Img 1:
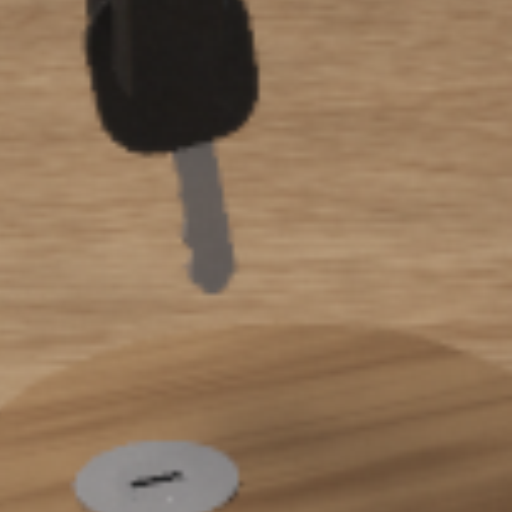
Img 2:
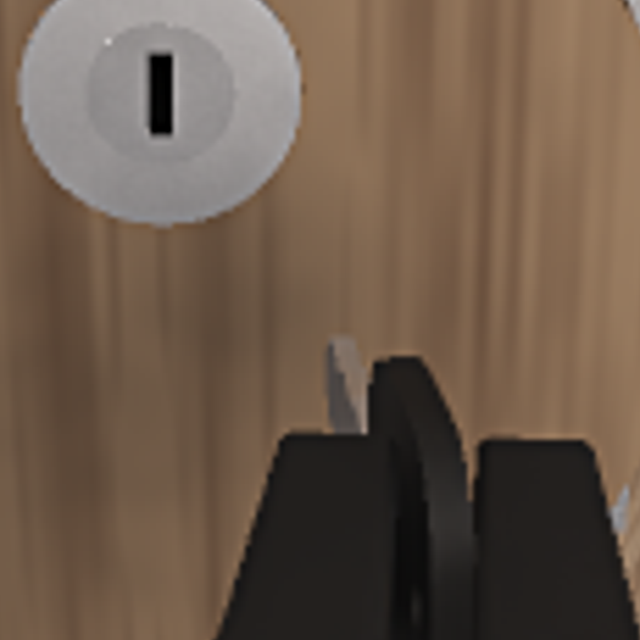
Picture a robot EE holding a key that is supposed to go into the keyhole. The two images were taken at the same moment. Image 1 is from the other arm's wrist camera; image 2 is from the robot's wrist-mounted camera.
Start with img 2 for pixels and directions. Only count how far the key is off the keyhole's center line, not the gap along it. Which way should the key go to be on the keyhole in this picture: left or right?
left
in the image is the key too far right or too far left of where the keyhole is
too far right
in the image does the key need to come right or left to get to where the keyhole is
left
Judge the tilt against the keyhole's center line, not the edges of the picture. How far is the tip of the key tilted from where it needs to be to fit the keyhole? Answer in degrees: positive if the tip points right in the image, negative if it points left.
-7°
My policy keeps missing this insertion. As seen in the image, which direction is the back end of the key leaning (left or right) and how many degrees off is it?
Right, 7 degrees
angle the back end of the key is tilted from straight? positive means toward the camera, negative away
+5°
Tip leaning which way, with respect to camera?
Away from the camera.
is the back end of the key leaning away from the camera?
no
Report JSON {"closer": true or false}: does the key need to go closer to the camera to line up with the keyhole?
{"closer": true}
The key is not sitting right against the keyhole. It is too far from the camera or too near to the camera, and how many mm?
Too far from the camera, by 16.3 mm.
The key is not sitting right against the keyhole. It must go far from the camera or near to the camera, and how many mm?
Near to the camera, by 16.3 mm.
